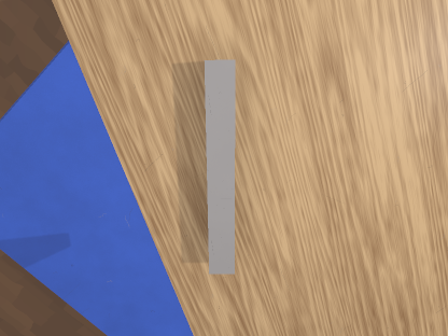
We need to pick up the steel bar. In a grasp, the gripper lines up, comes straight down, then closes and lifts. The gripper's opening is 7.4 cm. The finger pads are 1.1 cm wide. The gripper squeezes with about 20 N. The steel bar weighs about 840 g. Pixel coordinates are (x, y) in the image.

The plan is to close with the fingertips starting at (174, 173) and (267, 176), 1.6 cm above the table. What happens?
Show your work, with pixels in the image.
Way in: clear.
The fingers overlap it by 1.4 cm from their tips.
Width at the pads: 2.1 cm
Once gripped, the pads press on it head-on.
Weight: about 840 g
Center of mass: (221, 172), 0.2 cm horizontally from the middle of where it's gripped
The pads can hold that.
Answer: It's held firmly, and lifts cleanly.
